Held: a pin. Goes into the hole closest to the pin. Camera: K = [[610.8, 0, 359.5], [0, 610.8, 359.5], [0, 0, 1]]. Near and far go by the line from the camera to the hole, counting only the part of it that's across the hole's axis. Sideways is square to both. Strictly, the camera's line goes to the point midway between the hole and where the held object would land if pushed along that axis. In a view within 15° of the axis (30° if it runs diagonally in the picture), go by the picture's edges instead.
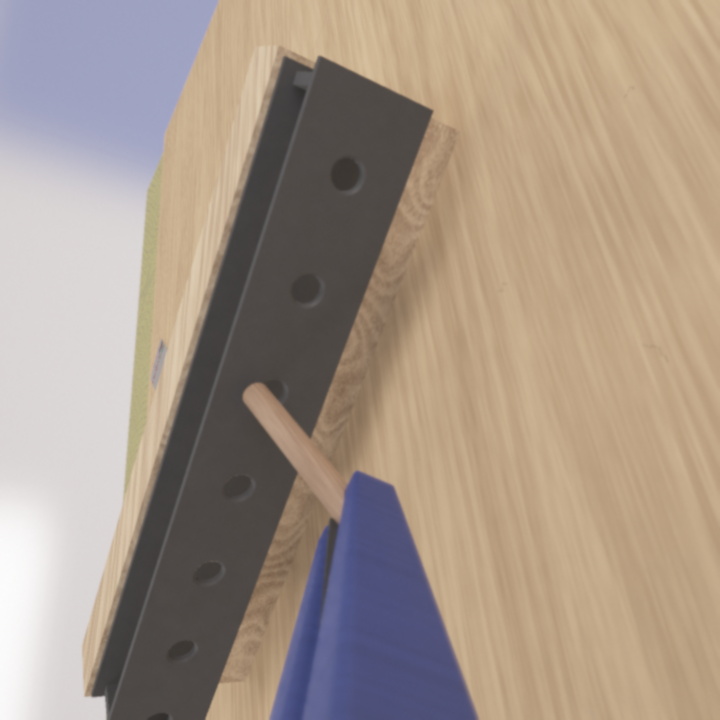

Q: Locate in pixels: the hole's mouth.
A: [271, 394]

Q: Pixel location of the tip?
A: [255, 394]

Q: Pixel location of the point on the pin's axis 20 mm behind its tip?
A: [294, 442]

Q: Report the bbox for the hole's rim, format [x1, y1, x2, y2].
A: [257, 380, 286, 407]

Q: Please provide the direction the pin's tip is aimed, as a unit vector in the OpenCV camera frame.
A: [-0.54, -0.49, 0.69]

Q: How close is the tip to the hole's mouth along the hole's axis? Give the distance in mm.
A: 2 mm

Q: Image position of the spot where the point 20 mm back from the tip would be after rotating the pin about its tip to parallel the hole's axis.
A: [280, 436]

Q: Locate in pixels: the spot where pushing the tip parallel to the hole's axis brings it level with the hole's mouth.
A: [252, 390]

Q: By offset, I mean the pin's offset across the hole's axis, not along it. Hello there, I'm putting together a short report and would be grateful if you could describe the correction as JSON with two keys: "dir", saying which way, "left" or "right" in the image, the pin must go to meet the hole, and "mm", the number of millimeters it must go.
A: {"dir": "right", "mm": 3}

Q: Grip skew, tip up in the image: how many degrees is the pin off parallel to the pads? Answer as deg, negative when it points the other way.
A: 0

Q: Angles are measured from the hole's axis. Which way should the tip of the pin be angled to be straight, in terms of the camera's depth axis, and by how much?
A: Away from the camera, 11°

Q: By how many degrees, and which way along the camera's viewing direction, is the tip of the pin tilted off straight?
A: 11° toward the camera

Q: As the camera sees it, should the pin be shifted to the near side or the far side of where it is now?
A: the far side
